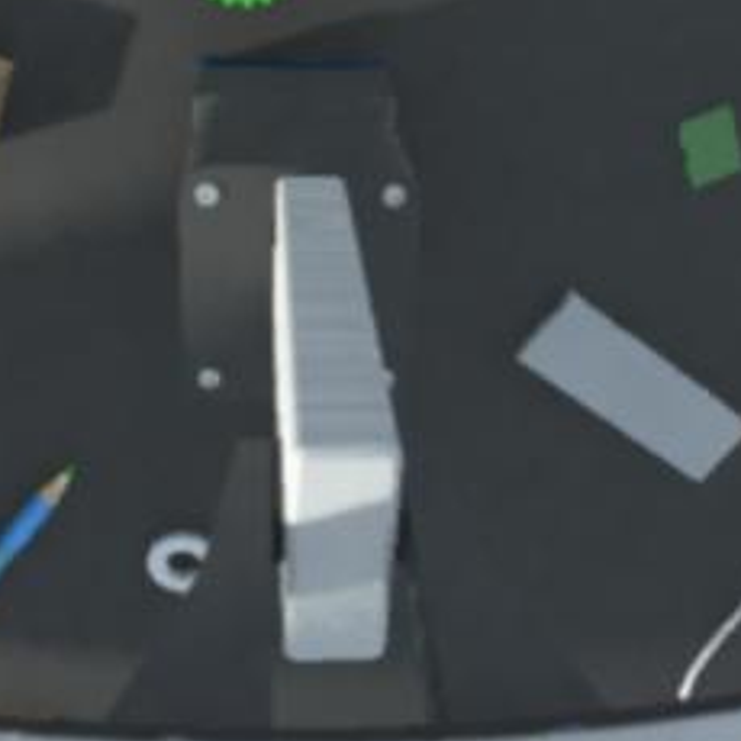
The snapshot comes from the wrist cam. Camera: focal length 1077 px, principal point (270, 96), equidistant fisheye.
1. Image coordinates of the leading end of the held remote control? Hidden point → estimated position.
(308, 257)

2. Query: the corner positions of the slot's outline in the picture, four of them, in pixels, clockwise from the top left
(272, 209), (344, 210), (337, 369), (270, 369)

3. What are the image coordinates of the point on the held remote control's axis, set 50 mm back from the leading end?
(322, 389)

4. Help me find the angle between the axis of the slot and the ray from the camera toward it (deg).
26 degrees

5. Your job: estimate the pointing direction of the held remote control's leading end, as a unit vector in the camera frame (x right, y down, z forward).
[-0.01, -0.27, 0.96]

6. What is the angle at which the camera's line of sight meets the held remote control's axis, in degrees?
24 degrees

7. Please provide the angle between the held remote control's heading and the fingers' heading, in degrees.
0 degrees

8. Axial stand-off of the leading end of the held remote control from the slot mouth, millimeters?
0.3 mm

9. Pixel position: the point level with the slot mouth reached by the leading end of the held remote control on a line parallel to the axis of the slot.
(308, 257)

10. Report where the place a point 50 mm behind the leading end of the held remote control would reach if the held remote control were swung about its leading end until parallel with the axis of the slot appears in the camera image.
(320, 388)

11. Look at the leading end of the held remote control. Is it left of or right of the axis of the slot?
right

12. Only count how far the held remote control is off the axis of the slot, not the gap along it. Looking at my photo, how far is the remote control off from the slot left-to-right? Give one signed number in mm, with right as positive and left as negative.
+1.0 mm

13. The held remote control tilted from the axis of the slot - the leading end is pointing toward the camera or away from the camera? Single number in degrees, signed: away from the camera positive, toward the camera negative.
0

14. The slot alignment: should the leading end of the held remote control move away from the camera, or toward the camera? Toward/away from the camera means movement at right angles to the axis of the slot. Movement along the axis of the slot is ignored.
away

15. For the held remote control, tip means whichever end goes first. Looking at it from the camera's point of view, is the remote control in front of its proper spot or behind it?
front

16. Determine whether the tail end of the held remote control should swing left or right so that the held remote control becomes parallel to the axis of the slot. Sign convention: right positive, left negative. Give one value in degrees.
0

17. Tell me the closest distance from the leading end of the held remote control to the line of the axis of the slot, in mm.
7.6 mm
